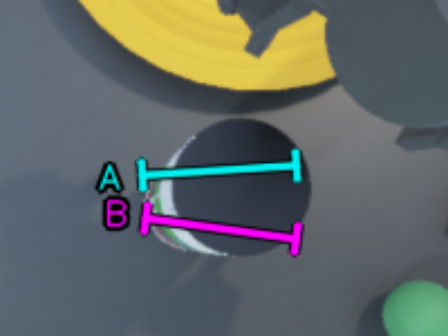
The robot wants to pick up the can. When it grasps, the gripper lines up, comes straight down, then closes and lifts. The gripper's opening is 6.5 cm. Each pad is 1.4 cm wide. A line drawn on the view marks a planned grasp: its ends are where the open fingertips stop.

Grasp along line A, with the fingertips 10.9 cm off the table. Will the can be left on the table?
No
